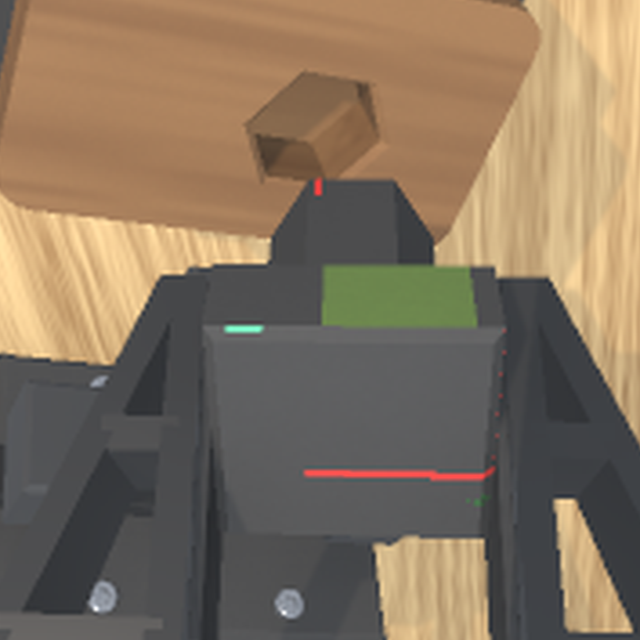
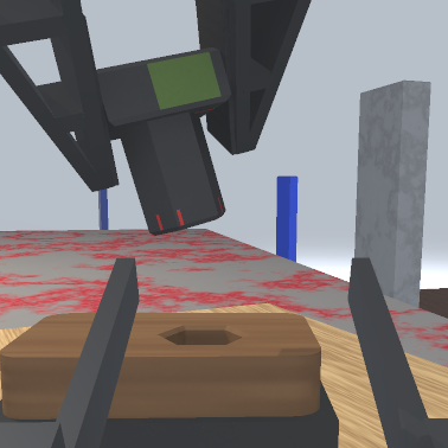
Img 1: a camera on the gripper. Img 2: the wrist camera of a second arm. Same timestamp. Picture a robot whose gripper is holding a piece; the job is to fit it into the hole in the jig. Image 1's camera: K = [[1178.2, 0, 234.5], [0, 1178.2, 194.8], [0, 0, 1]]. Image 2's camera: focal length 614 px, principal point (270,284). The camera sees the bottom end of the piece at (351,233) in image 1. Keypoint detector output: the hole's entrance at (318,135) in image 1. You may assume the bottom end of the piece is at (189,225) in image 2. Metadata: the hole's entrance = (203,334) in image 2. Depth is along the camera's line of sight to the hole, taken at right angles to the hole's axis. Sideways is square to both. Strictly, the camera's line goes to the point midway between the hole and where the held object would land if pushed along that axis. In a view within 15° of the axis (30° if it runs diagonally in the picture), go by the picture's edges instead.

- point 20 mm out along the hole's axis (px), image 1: (358,226)
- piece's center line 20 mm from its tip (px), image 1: (351,344)
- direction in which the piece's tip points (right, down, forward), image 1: [0.08, -0.54, 0.84]
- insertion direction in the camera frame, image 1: [-0.18, -0.59, 0.79]
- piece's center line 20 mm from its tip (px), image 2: (163,137)
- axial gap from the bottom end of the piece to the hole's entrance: 24.7 mm
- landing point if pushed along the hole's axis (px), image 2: (190,331)
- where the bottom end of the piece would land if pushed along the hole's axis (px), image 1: (302,117)

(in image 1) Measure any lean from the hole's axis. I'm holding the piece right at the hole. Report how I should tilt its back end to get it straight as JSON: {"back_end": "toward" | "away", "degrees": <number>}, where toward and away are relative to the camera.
{"back_end": "away", "degrees": 10}

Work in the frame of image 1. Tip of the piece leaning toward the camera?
No

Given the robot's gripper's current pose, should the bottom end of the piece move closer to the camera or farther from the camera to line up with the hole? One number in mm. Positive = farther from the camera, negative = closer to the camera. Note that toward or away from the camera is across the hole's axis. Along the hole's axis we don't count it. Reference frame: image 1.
3.7

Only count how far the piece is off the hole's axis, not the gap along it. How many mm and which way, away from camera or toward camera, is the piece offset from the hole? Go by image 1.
3.7 mm toward the camera.

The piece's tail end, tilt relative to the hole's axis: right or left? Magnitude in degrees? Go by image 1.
13° left

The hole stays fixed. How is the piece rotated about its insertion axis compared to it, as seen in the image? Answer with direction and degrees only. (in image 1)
counterclockwise 20 degrees

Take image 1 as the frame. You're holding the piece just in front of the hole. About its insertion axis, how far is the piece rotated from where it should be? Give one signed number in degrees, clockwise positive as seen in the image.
-20°
